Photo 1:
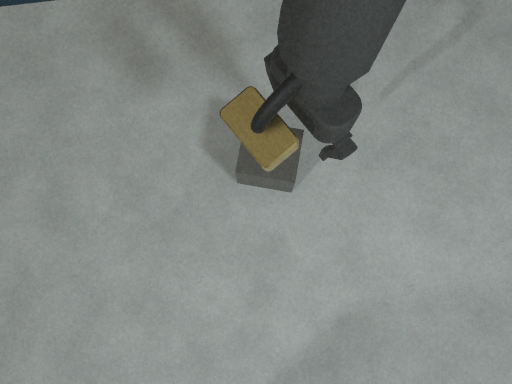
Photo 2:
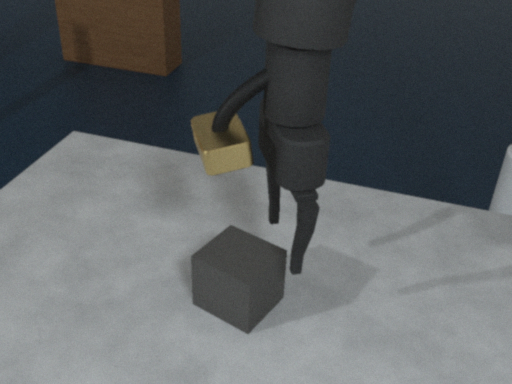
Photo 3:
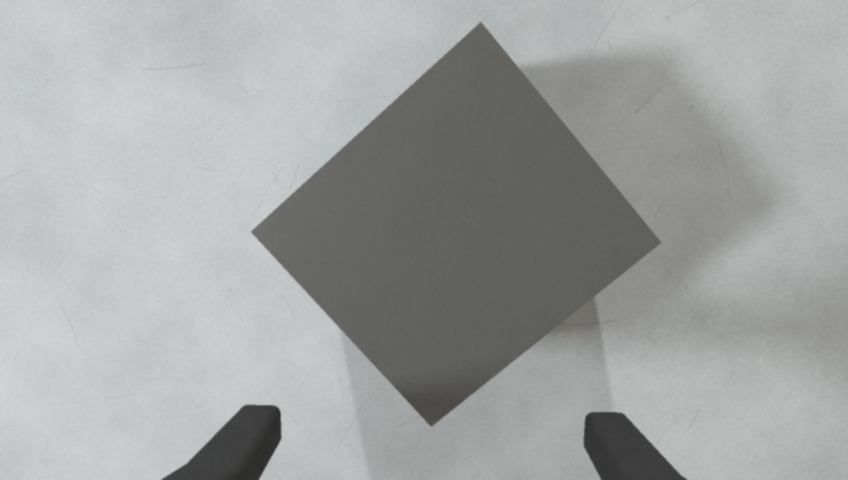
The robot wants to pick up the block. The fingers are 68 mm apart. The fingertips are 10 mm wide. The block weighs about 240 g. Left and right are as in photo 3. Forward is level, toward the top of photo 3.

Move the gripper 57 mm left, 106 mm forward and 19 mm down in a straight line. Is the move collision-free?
No.
